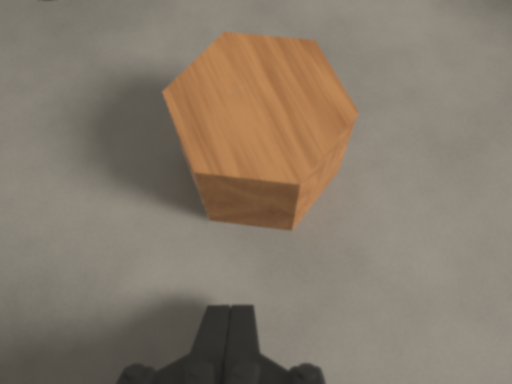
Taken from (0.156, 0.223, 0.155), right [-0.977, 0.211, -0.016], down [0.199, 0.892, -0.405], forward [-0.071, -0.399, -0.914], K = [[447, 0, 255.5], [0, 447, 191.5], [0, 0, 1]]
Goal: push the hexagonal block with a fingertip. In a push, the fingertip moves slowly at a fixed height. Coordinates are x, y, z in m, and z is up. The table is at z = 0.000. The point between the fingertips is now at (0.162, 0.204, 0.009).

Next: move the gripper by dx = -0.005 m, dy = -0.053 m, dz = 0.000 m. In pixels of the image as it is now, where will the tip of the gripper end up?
(216, 176)

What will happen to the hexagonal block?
It slides, and turns clockwise by about 15° (seen from above).
